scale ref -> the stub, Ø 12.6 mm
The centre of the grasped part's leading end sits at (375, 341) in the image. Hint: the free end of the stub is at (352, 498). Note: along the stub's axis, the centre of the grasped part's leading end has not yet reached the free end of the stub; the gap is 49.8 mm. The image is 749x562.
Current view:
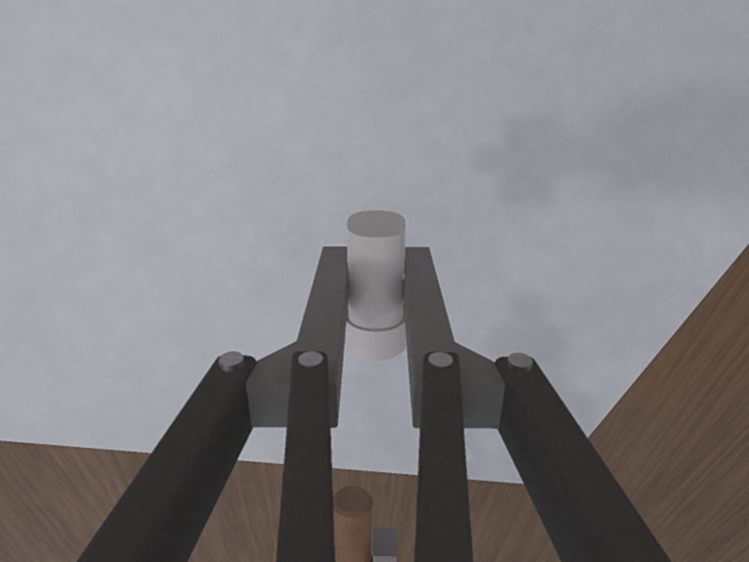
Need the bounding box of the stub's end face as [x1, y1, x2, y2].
[334, 485, 369, 511]
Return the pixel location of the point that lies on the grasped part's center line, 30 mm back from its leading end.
(376, 247)
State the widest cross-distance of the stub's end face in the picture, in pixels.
35 px
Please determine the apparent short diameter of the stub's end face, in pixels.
26 px
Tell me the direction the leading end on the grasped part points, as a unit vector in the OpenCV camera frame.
[-0.01, 0.85, 0.53]
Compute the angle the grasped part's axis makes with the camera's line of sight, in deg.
52°
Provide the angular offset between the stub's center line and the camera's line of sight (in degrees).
44°
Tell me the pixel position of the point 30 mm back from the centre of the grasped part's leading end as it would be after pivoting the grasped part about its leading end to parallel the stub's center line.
(378, 241)
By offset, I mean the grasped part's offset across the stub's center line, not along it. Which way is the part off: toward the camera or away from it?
Away from the camera, 9 mm.
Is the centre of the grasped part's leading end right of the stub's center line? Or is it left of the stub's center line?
Right
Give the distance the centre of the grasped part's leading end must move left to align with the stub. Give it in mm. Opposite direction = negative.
6
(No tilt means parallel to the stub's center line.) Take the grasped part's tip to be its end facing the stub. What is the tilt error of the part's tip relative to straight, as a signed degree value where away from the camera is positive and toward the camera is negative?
+6°
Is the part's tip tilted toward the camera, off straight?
No.
